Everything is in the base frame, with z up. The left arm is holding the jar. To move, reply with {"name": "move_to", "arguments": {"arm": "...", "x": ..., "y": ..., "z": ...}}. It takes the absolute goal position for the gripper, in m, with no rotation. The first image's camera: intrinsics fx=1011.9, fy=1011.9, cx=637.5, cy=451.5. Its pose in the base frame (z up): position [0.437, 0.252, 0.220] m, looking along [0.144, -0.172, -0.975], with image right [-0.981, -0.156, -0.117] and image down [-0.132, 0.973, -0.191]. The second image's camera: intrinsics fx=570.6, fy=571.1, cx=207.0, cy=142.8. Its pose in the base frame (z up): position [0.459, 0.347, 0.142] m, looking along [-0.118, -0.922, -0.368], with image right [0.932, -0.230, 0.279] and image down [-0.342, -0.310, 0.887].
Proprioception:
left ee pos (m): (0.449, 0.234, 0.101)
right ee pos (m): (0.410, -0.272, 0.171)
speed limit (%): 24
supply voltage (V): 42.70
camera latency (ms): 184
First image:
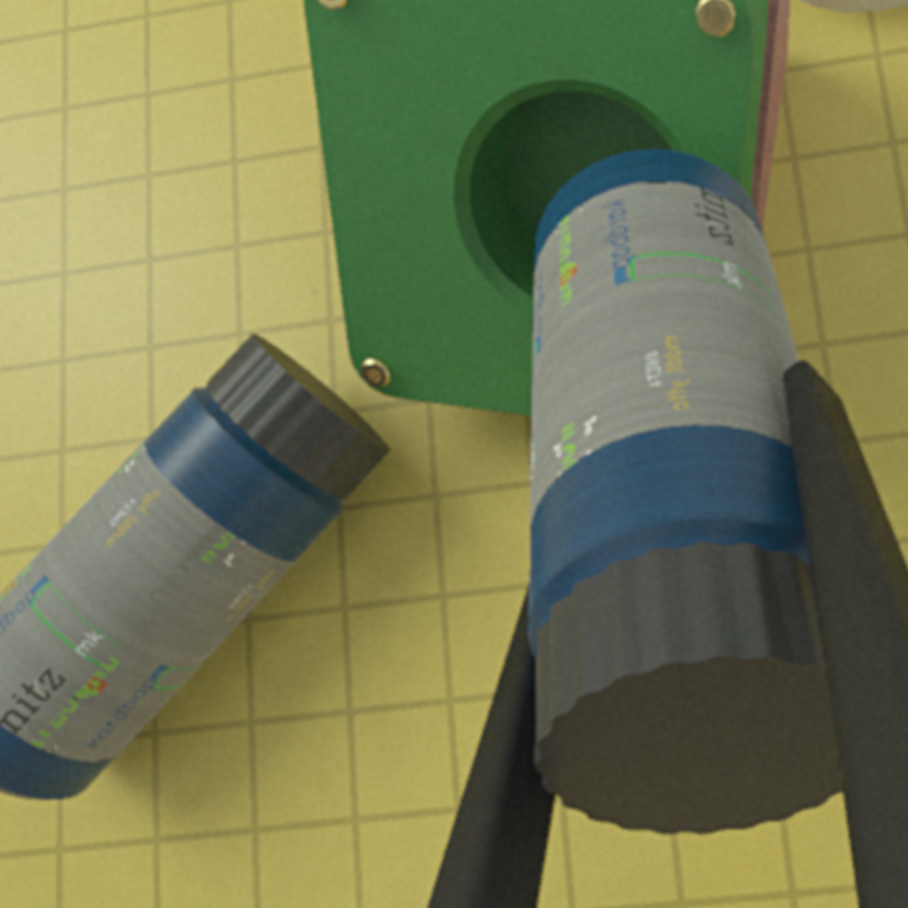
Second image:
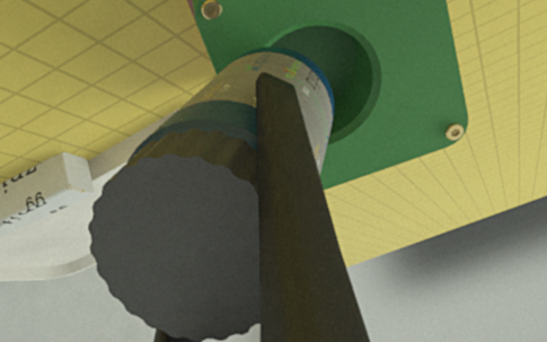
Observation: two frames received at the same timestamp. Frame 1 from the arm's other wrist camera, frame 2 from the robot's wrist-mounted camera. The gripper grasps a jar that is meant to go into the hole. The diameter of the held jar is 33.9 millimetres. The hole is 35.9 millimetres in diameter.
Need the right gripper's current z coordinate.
0.171

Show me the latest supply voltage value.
42.70 V

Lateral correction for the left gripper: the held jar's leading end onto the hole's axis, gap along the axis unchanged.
{"name": "move_to", "arguments": {"arm": "left", "x": 0.462, "y": 0.232, "z": 0.102}}
